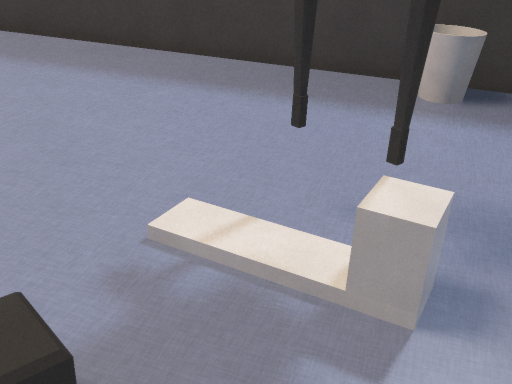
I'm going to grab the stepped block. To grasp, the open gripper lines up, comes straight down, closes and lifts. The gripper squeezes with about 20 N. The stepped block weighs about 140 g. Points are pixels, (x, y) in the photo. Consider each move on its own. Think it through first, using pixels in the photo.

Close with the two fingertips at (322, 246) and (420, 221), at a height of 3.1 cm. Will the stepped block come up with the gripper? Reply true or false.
Way in: clear.
The fingers overlap it by 2.9 cm from their tips.
They meet a corner or a slope.
That's too steep for friction to hold.
Answer: false

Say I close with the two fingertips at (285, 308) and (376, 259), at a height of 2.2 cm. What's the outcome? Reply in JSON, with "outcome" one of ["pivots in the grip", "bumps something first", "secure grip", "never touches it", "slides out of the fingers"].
Way in: a finger hits the stepped block at (392, 198).
Answer: {"outcome": "bumps something first"}
